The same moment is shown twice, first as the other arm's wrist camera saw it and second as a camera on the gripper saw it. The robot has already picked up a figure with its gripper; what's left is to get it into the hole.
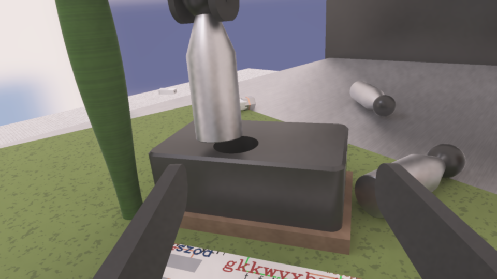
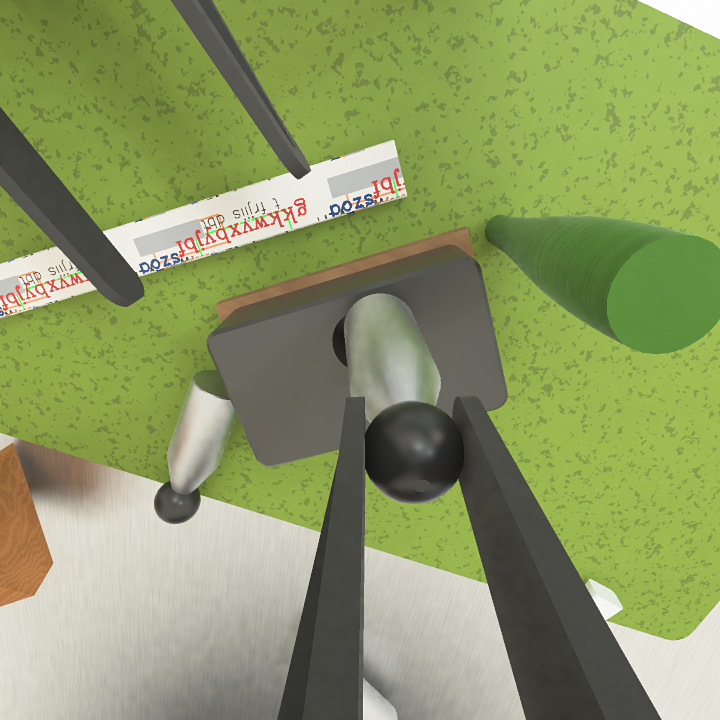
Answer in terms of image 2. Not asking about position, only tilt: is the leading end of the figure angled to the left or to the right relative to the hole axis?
Left
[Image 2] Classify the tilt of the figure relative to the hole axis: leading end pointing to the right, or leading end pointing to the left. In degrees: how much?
Left, 5°
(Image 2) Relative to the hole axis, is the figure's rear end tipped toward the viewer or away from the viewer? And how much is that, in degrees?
Away, 6°
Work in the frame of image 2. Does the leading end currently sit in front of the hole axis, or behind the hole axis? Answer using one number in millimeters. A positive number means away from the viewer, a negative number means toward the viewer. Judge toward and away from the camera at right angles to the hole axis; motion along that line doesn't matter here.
-7.3
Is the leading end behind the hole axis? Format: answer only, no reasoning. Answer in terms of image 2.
No
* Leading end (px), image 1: (219, 137)
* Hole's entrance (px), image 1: (235, 144)
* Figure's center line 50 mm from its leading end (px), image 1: (209, 36)
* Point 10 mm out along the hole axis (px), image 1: (234, 126)
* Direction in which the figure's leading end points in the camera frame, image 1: [0.08, 0.97, 0.24]
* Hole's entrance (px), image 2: (366, 341)
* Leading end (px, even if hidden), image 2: (379, 326)
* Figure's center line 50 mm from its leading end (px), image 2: (400, 404)
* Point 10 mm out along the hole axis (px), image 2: (365, 351)
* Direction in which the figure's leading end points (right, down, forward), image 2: [-0.07, -0.45, 0.89]
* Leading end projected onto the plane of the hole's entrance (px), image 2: (378, 321)
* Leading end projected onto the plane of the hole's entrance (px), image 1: (220, 147)
